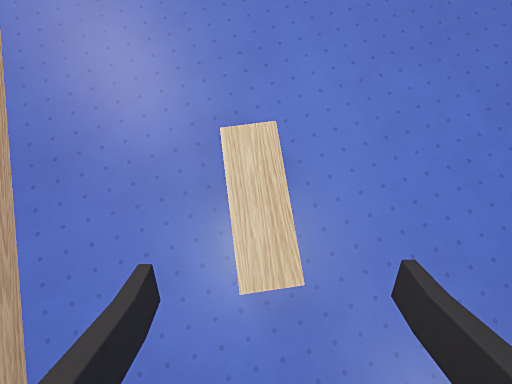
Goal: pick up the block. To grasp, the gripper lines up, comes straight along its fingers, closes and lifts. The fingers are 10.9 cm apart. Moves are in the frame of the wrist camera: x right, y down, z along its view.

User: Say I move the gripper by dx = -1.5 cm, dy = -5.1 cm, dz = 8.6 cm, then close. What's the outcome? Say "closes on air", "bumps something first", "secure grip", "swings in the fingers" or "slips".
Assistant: closes on air

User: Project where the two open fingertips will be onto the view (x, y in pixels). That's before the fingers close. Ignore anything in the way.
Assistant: [178, 179] and [318, 177]

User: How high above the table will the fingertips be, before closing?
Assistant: 4.8 cm

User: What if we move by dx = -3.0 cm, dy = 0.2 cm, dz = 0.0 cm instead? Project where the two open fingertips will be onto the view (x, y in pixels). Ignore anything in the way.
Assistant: [90, 287] and [330, 283]

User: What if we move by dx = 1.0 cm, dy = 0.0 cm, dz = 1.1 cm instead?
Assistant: [184, 275] and [402, 271]

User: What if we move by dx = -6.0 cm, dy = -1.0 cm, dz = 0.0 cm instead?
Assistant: [25, 261] and [265, 257]

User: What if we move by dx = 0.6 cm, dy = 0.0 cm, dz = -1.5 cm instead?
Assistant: [157, 296] and [430, 291]
